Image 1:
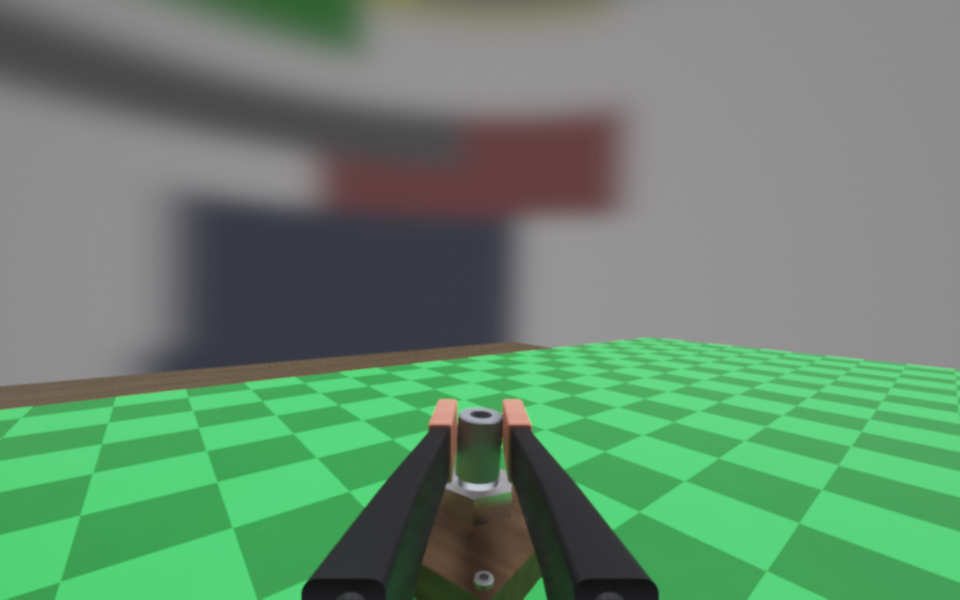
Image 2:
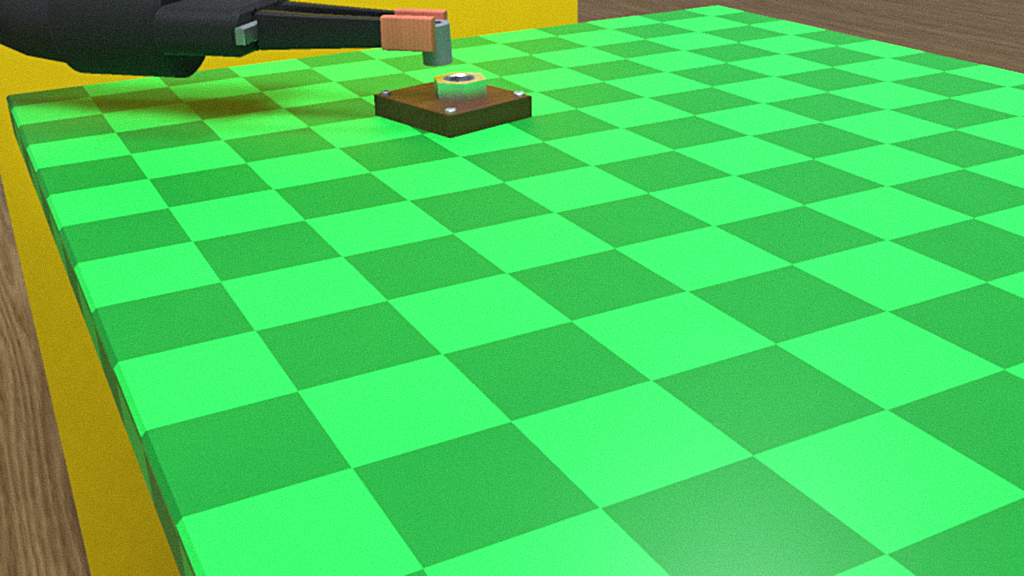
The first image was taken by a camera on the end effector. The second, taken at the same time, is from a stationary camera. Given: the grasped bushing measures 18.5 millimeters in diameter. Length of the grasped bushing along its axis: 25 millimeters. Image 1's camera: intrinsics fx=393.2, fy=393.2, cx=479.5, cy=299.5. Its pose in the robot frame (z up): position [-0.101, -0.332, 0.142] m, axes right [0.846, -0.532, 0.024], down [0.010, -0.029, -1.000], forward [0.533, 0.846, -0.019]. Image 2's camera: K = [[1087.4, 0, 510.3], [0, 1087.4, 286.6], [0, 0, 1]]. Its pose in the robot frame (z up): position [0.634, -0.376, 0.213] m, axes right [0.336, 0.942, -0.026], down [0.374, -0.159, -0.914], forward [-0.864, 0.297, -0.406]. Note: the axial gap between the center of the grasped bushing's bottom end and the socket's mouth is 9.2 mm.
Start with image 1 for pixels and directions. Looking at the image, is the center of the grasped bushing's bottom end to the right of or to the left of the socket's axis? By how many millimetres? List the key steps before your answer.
Lower end at (477, 472), socket at (478, 479)
Gap along the axis ≈ 9.2 mm
Pushed straight in, it lands at (476, 494)
Its miss has a component of 0.7 px to the left
Scale that way ≈ 2.32 px/mm
Offset = 0.7 / 2.32 = 0.3 mm
Answer: 0.3 mm left

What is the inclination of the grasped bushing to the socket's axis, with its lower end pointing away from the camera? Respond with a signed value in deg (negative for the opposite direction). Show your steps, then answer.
If it were straight, the grasped bushing would be seen about 65° from end-on
It's seen about 64° from end-on
Its top leans 65 - 64 = 1° nearer to the camera, so its lower end points further from the camera
Answer: +1

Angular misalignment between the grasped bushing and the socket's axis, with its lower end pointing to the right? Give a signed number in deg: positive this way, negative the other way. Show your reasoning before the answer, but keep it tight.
Lower end at (477, 472)
20 mm back along its center line: (480, 425)
If it were straight, that would be at (478, 424)
The difference has a component of 1.8 px to the right
At about 2.43 px/mm, that's 1.8 / 2.43 = 0.7 mm
Its top leans asin(0.7 / 20) = 2° that way, so its lower end points to the left
Answer: -2

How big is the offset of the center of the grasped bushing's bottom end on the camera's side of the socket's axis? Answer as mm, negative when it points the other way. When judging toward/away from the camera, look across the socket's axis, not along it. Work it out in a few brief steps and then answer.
Image 1: lower end at (477, 472), socket at (478, 479)
Image 2: lower end at (438, 62), socket at (459, 77)
Let g be the gap along the axis, d the offset away from image 1's camera, and s the offset to the right in image 1
s ≈ -0.3 mm
In image 1 it looks 2.4 mm out along the axis: 0.9 g + 0.43 d = 2.4
In image 2 it looks -12.9 mm across the axis (right is positive): 0.96 d - 0.27 s = -12.9
Solving: g = 9.1 mm, d = -13.5 mm
Answer: +13.5
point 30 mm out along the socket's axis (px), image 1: (479, 412)
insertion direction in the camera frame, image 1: [-0.02, 1.00, 0.02]
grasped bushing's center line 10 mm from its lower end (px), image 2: (436, 46)
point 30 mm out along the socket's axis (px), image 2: (457, 28)
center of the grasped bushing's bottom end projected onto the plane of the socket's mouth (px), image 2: (438, 77)

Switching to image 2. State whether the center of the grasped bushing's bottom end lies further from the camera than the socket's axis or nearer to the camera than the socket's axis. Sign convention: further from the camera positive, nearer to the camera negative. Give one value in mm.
+4.1

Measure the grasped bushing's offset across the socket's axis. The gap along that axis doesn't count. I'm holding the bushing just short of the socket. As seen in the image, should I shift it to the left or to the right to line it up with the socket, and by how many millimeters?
To the right, 12.9 mm
